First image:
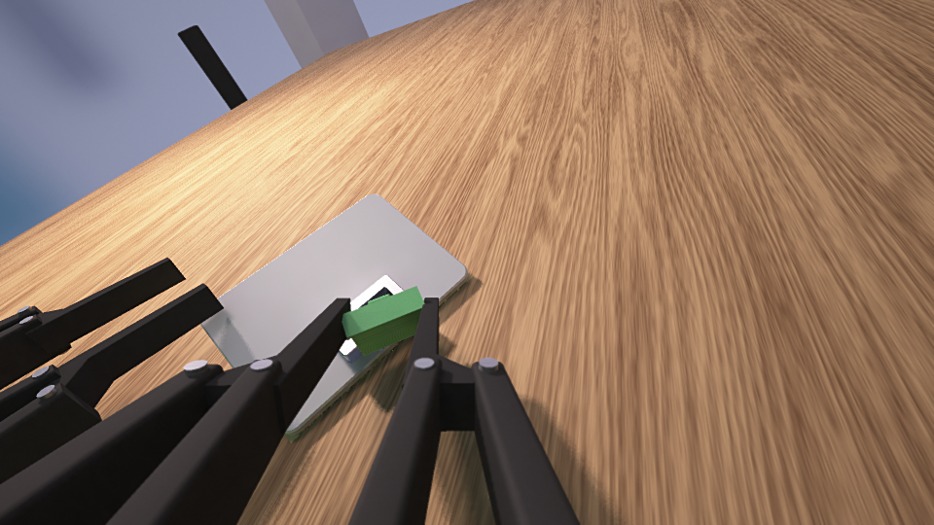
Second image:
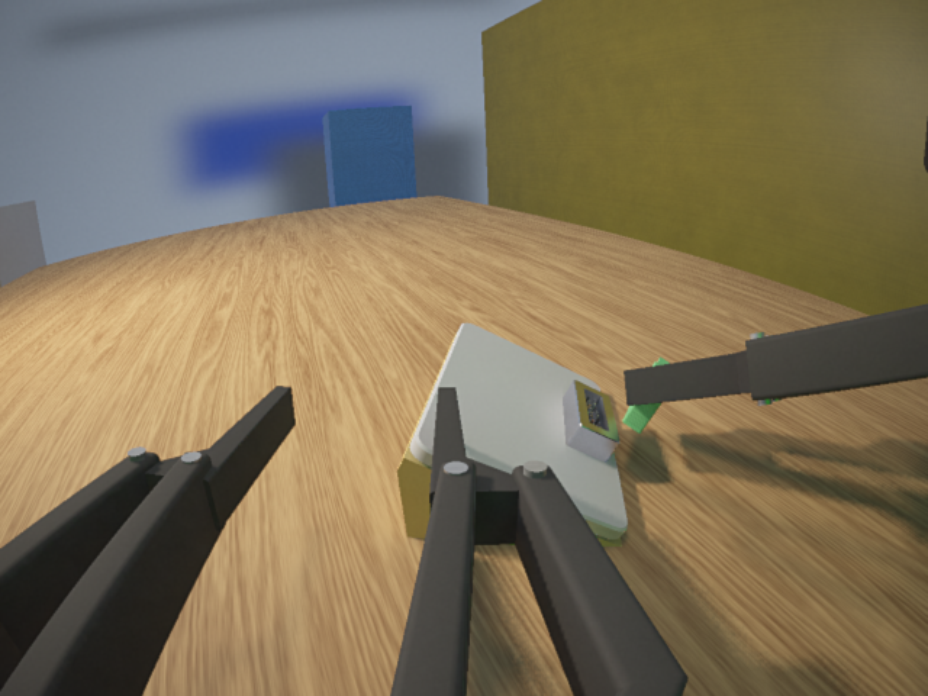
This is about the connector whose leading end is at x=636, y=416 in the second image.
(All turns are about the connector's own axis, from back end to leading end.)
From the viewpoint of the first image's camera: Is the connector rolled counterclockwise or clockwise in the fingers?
Counterclockwise
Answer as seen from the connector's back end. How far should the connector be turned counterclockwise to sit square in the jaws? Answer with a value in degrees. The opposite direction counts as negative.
-24
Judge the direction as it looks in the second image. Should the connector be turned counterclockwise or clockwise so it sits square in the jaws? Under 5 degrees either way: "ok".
Clockwise
